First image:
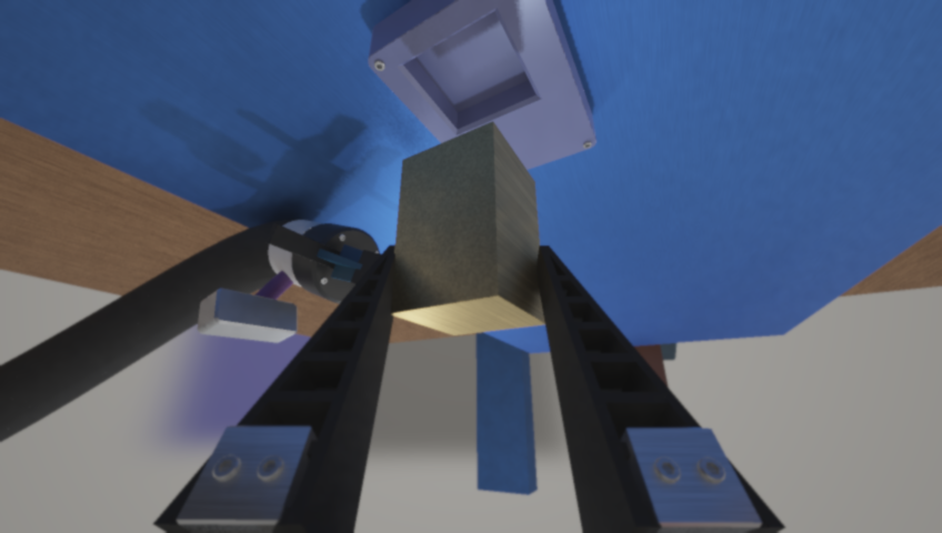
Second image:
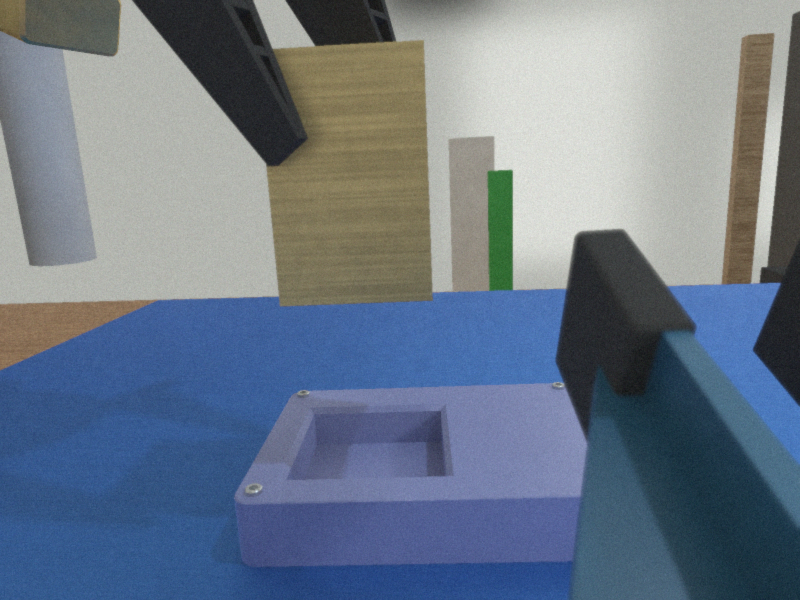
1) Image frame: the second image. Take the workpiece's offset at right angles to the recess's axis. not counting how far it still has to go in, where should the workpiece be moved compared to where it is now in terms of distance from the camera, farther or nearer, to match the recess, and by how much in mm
farther, 1.0 mm
